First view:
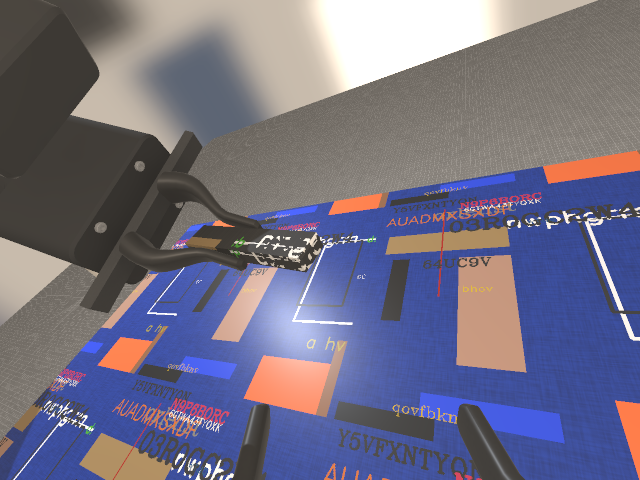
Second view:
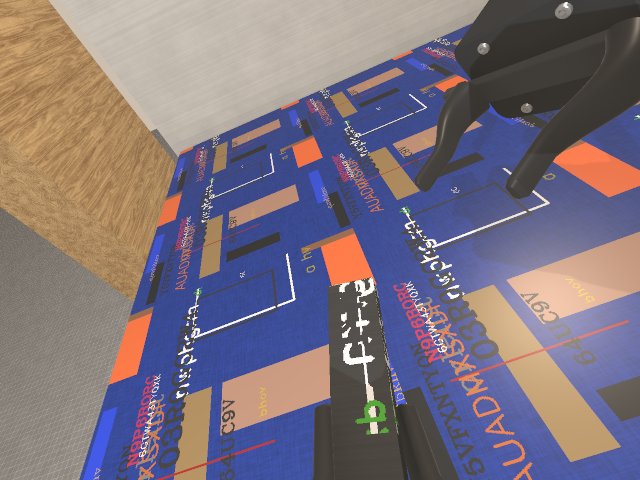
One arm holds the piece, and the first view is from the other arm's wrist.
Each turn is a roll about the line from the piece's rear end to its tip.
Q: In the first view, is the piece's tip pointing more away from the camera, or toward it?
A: toward

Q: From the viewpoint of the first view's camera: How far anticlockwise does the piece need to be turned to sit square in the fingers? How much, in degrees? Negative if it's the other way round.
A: 19
